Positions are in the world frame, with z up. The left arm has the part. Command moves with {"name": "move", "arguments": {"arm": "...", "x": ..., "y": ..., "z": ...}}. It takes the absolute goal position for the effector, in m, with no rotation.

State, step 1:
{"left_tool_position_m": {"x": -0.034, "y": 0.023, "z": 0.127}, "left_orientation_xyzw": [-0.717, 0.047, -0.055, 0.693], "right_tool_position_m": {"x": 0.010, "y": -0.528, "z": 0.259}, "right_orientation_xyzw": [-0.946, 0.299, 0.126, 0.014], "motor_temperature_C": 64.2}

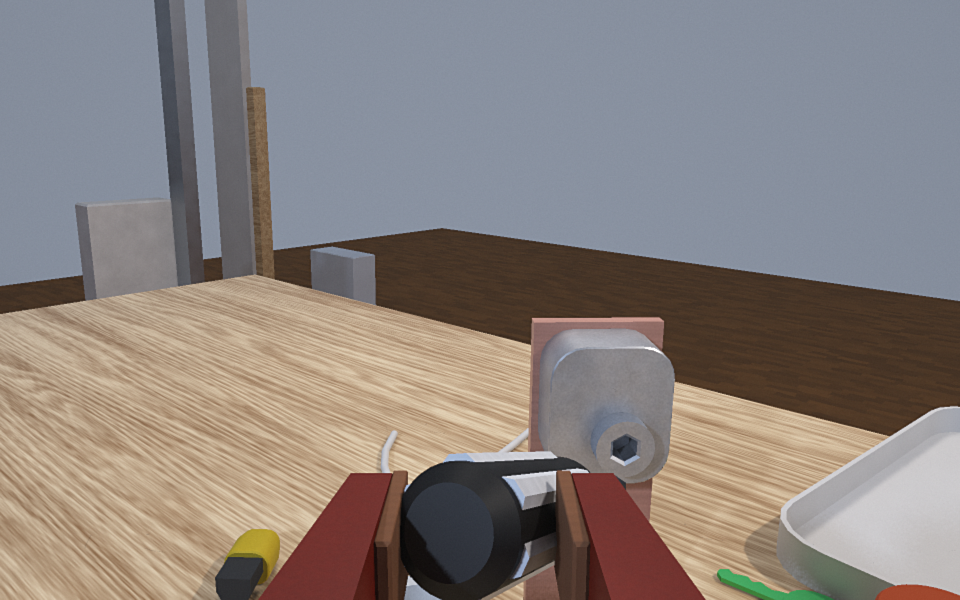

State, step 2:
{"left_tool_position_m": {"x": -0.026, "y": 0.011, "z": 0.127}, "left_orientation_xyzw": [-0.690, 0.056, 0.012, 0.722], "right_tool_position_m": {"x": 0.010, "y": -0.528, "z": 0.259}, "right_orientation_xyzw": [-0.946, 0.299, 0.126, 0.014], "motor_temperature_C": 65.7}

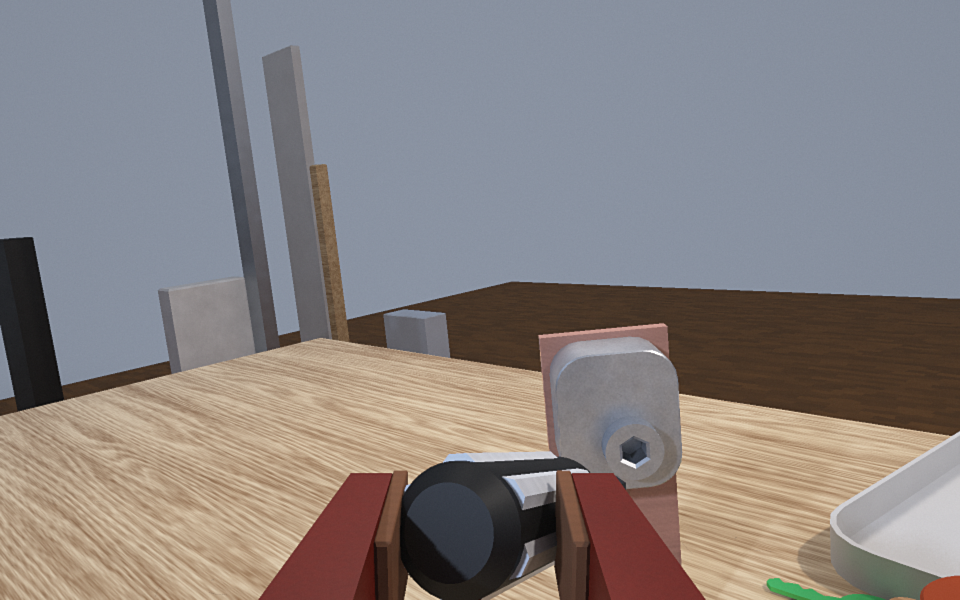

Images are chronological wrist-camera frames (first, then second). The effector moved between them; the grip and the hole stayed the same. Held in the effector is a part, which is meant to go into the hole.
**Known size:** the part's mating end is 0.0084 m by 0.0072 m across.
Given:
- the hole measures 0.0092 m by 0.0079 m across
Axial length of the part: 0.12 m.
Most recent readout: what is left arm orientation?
[-0.690, 0.056, 0.012, 0.722]
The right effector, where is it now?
{"x": 0.010, "y": -0.528, "z": 0.259}
